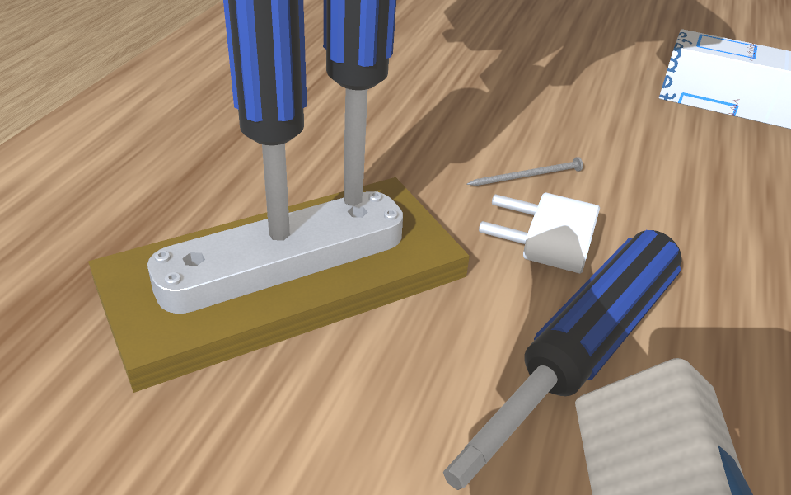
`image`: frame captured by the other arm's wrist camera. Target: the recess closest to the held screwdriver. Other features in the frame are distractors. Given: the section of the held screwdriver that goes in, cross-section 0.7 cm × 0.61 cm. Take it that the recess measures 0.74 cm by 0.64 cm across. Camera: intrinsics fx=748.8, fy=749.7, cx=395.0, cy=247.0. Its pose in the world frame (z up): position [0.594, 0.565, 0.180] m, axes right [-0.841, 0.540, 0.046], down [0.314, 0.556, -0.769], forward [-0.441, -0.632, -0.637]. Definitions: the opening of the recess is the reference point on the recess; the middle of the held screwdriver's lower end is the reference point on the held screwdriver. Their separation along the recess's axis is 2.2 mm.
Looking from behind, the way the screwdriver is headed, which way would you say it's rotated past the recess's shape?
Clockwise.
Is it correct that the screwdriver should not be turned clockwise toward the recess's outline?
Yes
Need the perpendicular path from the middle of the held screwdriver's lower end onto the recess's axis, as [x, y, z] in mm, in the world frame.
[0.3, 3.9, 0.0]
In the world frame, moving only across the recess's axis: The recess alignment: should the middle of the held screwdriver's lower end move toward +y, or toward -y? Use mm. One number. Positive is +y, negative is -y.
4
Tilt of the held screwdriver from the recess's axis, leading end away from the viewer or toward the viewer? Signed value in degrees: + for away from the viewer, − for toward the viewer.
1
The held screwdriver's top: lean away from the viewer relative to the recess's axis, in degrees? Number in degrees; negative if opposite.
-1
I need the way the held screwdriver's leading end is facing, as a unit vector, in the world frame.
[0.01, -0.02, -1.00]
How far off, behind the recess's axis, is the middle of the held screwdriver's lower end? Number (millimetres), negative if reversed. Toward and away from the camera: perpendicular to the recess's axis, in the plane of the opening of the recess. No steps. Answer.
4
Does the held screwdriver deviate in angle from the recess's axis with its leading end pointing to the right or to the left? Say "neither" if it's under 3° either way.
neither
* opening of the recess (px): [357, 211]
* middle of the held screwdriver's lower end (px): [352, 200]
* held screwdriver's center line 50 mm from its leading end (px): [357, 72]
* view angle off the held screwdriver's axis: 53°
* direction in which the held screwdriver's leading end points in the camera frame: [-0.07, 0.76, 0.65]
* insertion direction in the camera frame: [-0.05, 0.77, 0.64]
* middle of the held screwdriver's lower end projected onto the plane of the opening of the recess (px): [352, 205]
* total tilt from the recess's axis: 1°
